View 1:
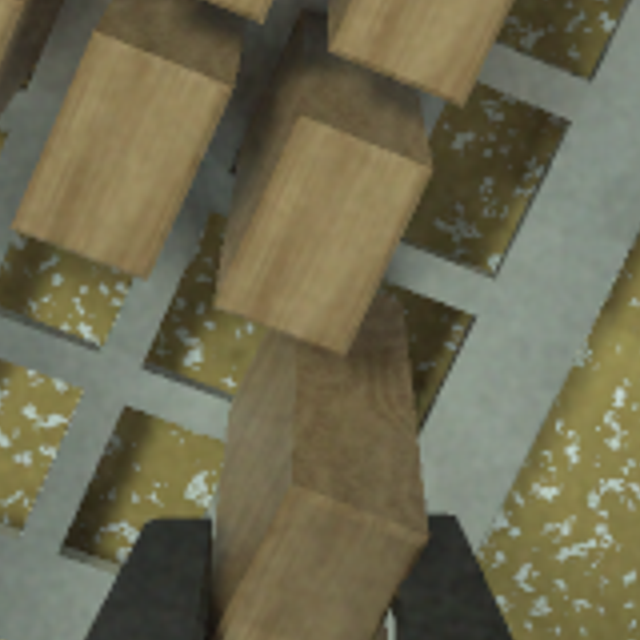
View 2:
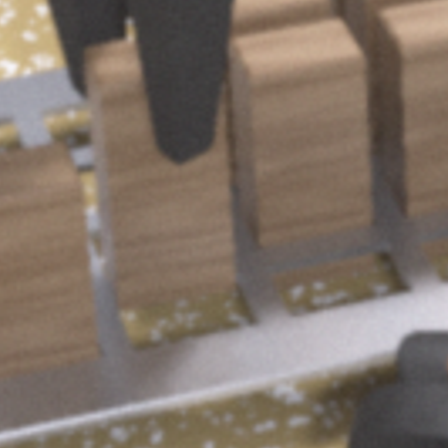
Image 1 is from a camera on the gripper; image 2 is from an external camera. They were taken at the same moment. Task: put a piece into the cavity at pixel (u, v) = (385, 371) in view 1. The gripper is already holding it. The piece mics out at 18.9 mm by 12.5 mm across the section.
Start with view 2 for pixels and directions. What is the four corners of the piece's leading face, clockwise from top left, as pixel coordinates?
[107, 270], [214, 249], [231, 290], [122, 311]
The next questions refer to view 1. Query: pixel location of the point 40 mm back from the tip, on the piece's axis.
[312, 594]
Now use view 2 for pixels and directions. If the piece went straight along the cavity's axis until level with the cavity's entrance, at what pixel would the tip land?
[169, 281]
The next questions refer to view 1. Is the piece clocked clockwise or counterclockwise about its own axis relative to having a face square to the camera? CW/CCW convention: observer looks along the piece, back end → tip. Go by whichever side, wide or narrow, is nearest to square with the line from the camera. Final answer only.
Clockwise
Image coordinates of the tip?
[315, 351]
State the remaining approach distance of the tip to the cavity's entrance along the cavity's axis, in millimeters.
0 mm
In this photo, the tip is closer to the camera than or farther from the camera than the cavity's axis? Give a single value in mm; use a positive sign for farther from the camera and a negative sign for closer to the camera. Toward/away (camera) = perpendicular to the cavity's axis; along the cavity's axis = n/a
-3
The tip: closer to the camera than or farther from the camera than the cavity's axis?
Closer
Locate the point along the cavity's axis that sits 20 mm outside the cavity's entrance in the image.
[393, 476]
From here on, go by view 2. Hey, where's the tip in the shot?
[169, 280]
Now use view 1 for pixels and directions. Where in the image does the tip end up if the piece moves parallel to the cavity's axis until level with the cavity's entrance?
[315, 351]
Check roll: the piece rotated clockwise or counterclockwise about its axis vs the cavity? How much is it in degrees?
Clockwise, 1°
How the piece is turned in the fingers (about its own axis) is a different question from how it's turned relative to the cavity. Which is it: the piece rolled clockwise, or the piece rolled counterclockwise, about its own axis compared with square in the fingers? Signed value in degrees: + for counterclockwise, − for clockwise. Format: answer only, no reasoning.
-24
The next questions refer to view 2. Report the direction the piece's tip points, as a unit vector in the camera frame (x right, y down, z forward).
[0.07, 0.91, 0.40]
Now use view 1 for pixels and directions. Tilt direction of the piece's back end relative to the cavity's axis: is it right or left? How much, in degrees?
0°
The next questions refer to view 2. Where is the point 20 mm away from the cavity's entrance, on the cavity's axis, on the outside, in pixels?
[178, 204]
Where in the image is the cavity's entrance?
[186, 310]
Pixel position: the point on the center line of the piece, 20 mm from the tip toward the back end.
[161, 175]
